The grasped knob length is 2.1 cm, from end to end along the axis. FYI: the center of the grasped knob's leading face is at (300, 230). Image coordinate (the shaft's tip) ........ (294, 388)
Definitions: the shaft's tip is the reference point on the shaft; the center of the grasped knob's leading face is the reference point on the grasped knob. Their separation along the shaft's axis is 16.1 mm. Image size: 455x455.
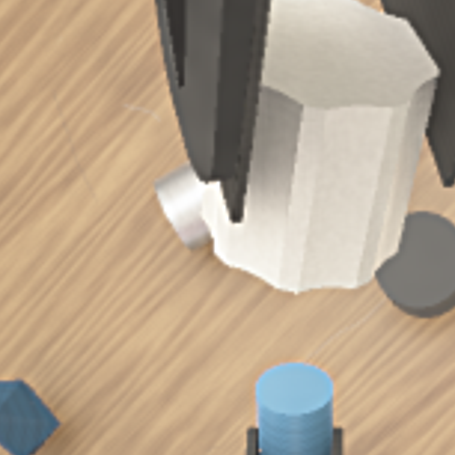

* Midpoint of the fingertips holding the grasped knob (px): (313, 104)
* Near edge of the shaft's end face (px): (295, 414)
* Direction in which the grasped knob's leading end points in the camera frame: [-0.15, 0.64, 0.76]
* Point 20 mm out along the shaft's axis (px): (289, 242)
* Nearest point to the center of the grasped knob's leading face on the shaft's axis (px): (290, 273)
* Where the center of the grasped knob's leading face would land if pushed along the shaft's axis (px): (303, 344)
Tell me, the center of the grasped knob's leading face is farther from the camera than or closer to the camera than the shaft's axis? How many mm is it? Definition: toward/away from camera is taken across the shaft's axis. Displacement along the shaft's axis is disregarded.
Farther, 8 mm
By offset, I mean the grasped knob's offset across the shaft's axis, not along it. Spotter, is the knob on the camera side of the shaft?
No
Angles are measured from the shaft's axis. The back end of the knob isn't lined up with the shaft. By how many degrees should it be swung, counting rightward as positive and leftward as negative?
-8.3°
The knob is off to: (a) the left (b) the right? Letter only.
b
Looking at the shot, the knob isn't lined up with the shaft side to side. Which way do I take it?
Left
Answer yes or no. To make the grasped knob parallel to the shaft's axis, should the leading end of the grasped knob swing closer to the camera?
Yes
